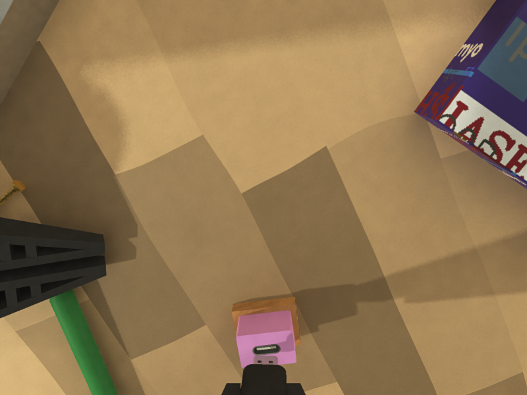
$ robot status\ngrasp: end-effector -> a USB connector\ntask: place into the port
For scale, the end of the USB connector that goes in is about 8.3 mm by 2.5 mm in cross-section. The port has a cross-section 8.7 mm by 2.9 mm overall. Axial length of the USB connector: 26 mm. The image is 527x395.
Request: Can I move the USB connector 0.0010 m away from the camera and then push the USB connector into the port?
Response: Not yet. That move goes the wrong way. Roll the USB connector 8.4° counterclockwise, as seen from its back end. Move the USB connector 0.0010 m toward the camera. Then push it straight in.
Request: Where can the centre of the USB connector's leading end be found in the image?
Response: [265, 358]
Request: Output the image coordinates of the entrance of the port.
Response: [266, 349]
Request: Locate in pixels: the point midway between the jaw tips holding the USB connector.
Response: [263, 390]
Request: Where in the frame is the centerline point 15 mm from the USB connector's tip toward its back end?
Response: [263, 391]
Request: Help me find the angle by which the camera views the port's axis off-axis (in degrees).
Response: 36.9°
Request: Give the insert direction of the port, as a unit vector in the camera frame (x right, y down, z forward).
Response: [0.02, -0.31, 0.95]
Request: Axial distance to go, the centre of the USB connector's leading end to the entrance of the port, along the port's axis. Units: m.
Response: 0.0031 m
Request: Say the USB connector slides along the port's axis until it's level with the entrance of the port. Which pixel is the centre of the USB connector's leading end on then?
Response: [265, 352]
